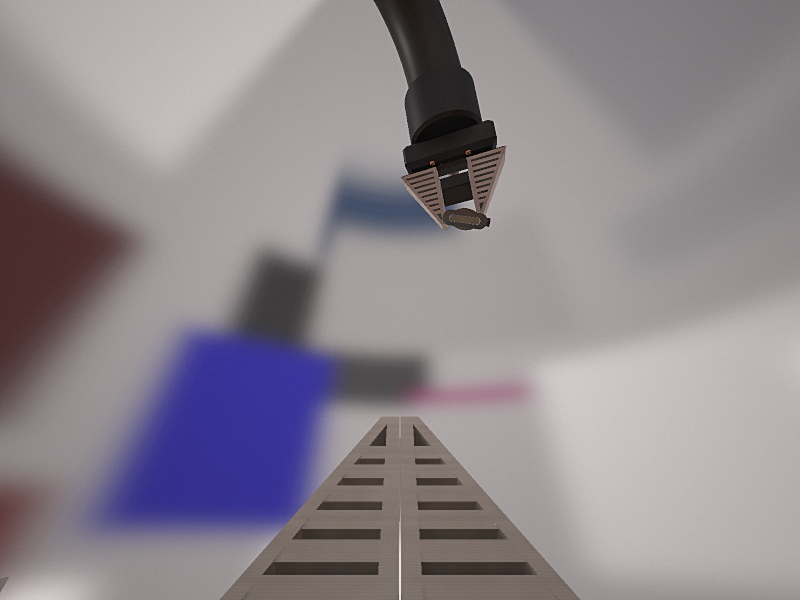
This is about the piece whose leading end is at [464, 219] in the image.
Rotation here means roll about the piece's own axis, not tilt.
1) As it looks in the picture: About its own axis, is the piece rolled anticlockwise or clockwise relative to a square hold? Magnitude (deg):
21° clockwise

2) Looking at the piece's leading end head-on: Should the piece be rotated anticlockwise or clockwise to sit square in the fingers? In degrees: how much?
21° anticlockwise

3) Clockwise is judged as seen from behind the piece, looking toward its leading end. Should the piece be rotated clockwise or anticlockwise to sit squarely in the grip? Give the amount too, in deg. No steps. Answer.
21° clockwise

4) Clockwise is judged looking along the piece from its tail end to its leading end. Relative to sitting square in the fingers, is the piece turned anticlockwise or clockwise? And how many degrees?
21° anticlockwise

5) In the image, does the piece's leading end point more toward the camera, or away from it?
toward
